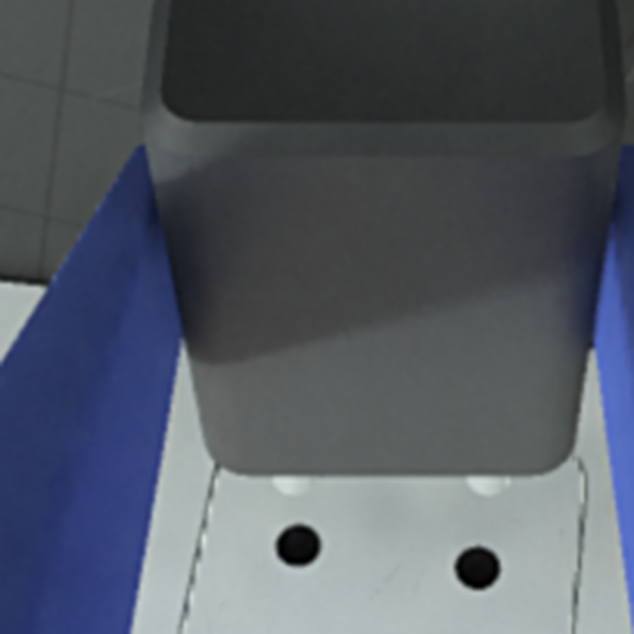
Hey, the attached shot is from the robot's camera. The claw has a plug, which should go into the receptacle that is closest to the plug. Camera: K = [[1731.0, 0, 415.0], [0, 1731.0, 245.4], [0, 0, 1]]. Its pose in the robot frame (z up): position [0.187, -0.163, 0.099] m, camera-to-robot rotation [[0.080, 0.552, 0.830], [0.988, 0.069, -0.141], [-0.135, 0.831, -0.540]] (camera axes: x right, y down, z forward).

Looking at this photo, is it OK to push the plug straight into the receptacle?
Not yet. Swing the plug's rear end 3° to the near side, pivoting on its leading end. Roll it 8° clockwise, as seen from its rear end. Shift the plug 1 mm left and 2 mm to the near side. Then push it straight in.
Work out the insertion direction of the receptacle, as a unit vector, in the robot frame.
[1.00, -0.07, 0.00]
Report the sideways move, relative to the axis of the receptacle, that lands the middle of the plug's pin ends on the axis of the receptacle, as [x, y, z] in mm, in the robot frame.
[0.0, -0.5, 2.0]
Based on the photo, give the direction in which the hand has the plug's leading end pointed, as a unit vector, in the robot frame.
[1.00, -0.07, 0.05]
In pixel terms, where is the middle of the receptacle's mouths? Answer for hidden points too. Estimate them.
(387, 556)
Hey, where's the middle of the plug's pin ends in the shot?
(392, 477)
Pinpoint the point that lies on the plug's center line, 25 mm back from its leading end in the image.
(389, 338)
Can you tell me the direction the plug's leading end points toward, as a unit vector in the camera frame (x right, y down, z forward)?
[0.00, 0.59, 0.81]
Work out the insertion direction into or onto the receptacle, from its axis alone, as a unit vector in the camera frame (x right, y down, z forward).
[0.01, 0.55, 0.84]
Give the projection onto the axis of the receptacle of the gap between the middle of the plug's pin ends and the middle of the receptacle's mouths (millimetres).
15 mm
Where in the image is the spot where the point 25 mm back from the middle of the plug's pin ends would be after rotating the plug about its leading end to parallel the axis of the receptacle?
(386, 351)
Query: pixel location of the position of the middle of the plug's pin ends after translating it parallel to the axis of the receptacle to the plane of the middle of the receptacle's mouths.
(394, 539)
